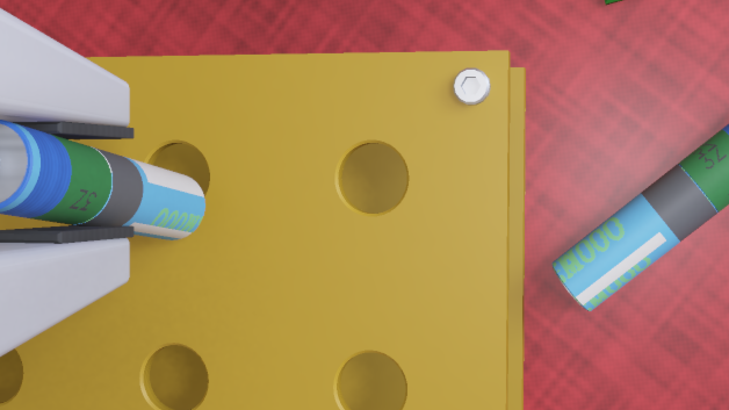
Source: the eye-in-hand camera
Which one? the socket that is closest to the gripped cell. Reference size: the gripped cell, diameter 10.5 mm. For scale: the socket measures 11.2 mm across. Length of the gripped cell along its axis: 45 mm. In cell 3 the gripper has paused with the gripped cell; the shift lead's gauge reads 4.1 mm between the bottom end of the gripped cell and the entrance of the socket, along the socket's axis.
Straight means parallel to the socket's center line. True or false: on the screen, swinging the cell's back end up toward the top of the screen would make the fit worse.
True
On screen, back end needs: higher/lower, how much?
Lower, 7.7°
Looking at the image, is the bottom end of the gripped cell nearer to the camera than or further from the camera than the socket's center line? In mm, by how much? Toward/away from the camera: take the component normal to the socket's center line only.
nearer, 2.0 mm
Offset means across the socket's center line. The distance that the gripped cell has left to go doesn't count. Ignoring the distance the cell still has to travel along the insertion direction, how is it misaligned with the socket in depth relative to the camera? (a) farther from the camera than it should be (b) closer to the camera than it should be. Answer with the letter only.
b
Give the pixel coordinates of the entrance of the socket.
(175, 177)
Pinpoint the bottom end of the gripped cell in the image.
(175, 207)
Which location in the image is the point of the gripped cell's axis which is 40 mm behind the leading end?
(11, 169)
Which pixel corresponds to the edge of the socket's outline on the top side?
(174, 142)
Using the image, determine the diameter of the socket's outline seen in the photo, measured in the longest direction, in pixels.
69 px
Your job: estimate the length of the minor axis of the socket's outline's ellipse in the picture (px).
64 px
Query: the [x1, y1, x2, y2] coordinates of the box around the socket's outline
[143, 142, 207, 211]
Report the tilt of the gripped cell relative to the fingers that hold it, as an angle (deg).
9.7 degrees
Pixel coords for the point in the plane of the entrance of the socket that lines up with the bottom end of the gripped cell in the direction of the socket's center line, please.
(187, 206)
